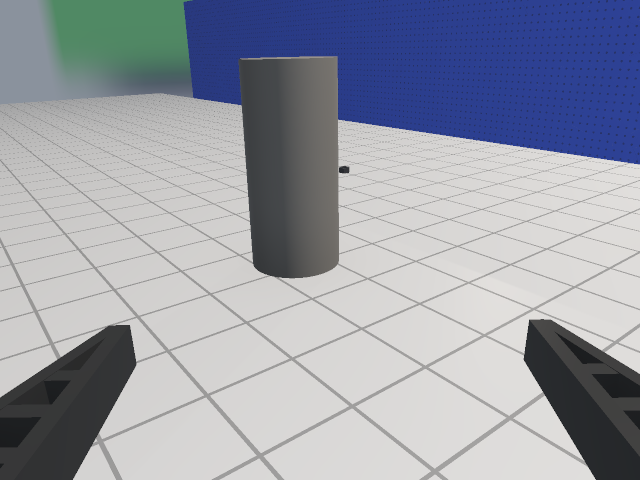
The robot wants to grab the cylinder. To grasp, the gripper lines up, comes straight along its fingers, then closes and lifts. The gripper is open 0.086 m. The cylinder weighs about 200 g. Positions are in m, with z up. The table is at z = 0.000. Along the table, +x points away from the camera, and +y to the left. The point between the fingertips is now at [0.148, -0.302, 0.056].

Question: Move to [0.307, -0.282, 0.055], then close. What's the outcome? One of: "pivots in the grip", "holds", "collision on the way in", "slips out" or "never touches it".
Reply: slips out
